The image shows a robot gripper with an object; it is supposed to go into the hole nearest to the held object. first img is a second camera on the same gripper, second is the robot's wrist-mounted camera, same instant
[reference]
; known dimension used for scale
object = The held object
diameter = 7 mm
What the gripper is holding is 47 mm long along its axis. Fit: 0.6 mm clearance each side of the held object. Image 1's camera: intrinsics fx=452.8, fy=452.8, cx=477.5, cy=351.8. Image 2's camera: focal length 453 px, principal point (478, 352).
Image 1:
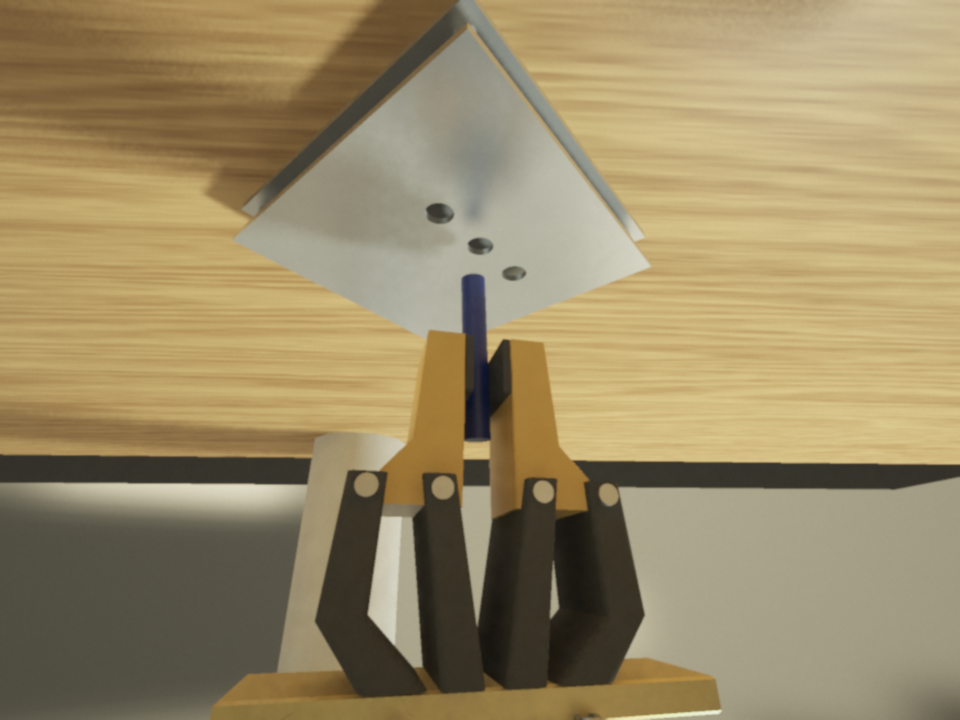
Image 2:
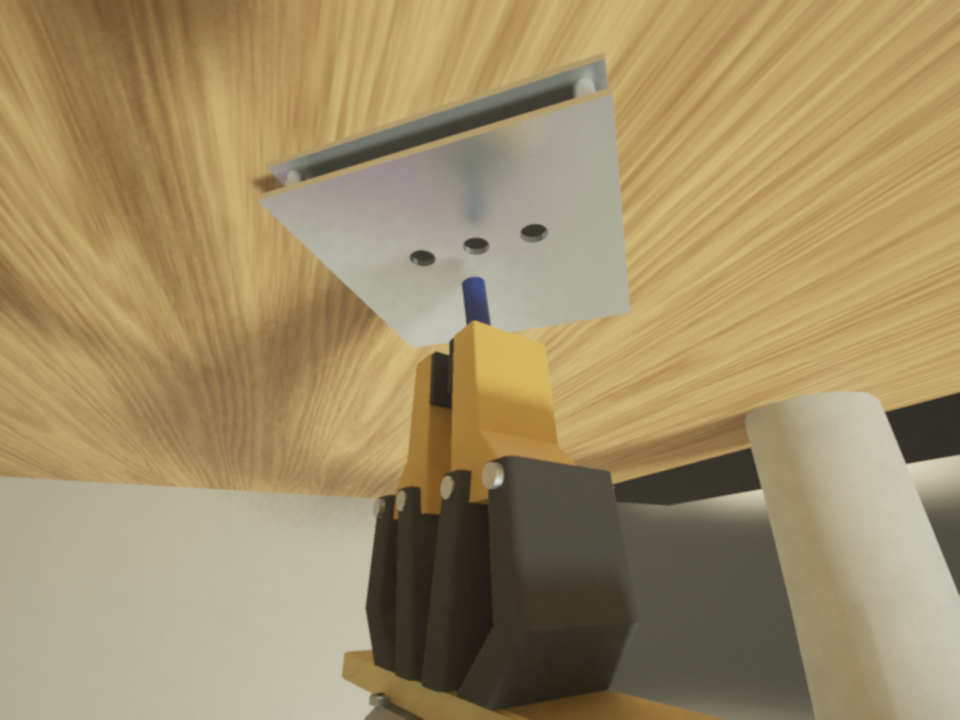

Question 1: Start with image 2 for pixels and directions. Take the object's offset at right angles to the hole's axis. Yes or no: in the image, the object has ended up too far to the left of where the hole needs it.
Yes

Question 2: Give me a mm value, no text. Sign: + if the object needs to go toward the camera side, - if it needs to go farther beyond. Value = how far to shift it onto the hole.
1.9

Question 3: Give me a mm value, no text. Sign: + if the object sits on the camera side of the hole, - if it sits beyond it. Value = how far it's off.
-1.9

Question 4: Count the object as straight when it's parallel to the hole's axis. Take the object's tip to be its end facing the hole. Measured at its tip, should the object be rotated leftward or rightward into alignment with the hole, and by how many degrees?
Rightward, 6°

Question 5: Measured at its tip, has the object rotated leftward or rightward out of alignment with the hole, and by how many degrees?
Leftward, 6°
